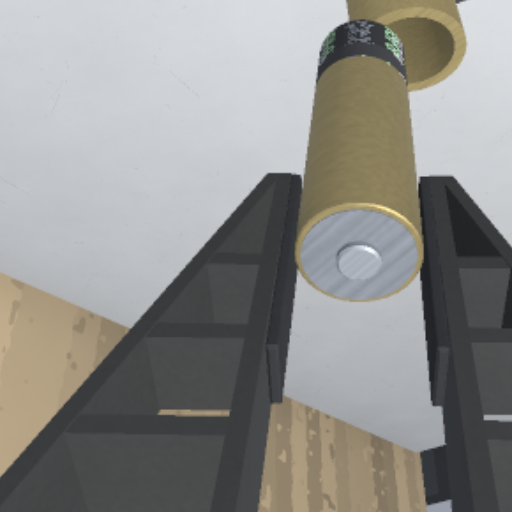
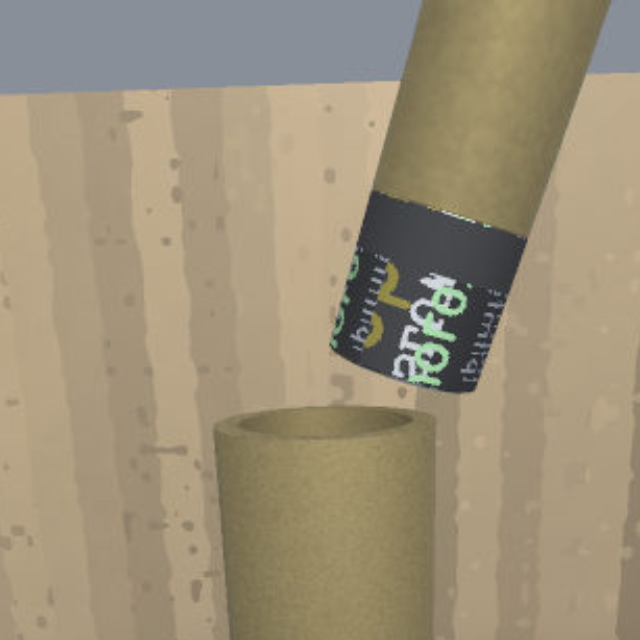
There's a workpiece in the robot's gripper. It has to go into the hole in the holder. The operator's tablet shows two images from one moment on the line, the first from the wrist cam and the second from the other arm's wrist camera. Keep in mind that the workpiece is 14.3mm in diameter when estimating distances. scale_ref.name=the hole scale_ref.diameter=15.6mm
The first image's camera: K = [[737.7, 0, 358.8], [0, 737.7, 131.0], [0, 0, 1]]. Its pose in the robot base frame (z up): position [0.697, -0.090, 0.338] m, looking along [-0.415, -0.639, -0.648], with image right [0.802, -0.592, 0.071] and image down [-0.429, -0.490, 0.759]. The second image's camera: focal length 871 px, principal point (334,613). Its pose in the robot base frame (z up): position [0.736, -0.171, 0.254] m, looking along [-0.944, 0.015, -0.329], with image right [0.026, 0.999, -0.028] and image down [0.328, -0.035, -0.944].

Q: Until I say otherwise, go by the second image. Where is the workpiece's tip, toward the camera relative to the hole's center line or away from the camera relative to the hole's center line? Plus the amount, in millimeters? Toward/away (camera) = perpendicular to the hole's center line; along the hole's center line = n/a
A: Away, 5.9 mm
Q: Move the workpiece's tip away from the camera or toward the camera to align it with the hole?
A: Toward
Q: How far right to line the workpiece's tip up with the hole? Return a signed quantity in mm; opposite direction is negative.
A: -7.1
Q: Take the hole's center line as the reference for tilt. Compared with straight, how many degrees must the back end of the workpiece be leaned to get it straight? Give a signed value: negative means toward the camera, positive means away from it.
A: +5°
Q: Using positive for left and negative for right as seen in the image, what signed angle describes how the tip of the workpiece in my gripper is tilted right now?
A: 18°
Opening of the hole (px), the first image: (410,52)
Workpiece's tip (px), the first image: (362,58)
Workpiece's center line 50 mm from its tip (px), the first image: (359,257)
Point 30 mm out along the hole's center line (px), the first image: (439,189)
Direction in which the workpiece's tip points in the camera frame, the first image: [0.01, -0.52, 0.85]
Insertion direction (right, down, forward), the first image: [-0.10, -0.75, 0.66]
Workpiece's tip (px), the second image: (401,369)
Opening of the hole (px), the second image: (324,420)
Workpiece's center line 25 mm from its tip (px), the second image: (494,68)
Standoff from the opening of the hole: 3.7 mm
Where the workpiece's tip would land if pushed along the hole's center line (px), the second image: (401,409)
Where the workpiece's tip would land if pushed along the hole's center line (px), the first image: (359,43)
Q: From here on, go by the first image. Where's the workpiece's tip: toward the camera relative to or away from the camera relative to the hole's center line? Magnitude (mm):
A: Toward, 4.0 mm
